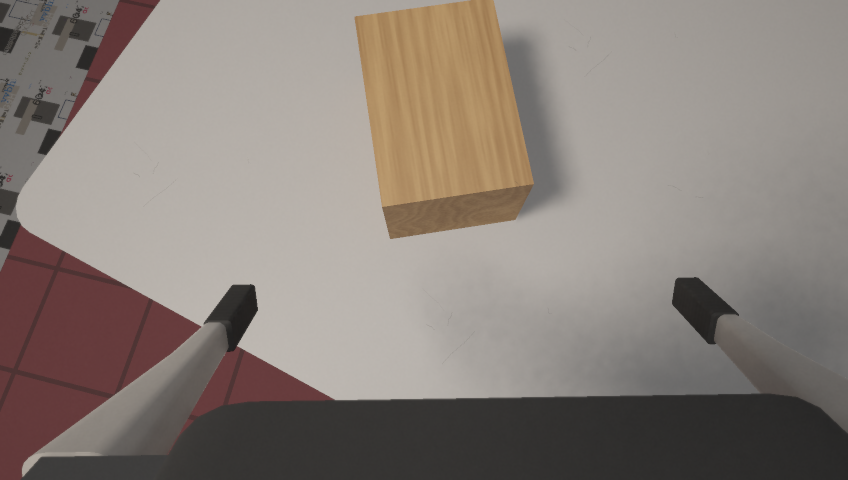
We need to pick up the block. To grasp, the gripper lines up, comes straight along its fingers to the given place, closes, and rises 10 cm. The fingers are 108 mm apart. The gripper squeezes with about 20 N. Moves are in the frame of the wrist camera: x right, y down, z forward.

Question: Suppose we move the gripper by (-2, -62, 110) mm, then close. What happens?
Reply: It's held firmly, and lifts cleanly.
